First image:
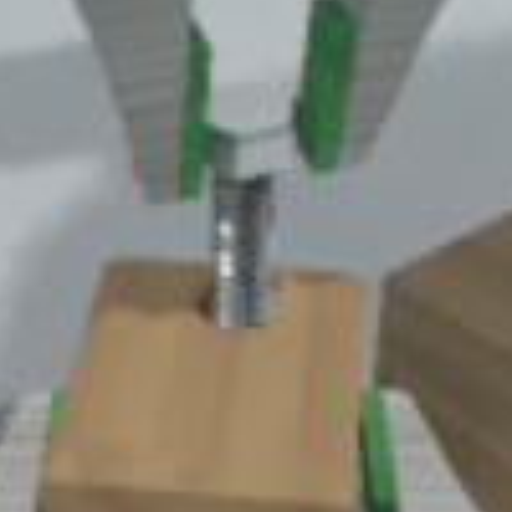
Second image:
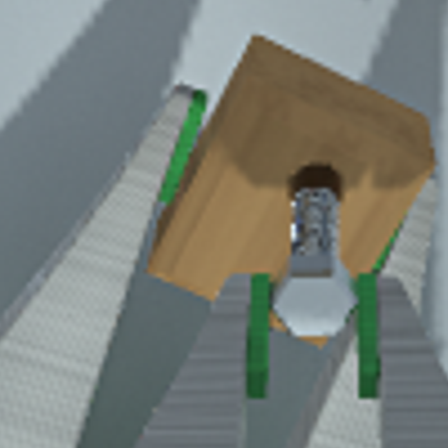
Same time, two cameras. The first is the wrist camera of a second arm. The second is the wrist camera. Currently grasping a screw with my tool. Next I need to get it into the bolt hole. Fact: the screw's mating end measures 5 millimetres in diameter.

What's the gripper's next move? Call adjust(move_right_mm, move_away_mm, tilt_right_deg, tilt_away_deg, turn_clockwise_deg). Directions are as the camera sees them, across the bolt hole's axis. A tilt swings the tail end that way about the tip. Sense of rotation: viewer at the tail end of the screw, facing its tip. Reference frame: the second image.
adjust(0.0, -2.0, 1, -2, 0)
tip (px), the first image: [241, 313]
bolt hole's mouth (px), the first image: [233, 301]
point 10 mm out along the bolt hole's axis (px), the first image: [233, 200]
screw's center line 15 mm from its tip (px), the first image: [243, 160]
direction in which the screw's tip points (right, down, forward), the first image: [0.00, 0.70, 0.71]
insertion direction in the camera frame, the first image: [0.00, 0.73, 0.68]
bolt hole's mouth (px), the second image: [316, 188]
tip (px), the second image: [315, 205]
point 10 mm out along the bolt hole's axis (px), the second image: [316, 232]
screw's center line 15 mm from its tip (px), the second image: [313, 280]
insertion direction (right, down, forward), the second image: [0.00, -0.56, 0.83]
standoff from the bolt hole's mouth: 0.2 mm
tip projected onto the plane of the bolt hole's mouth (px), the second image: [315, 204]
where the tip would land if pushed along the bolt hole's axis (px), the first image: [241, 315]
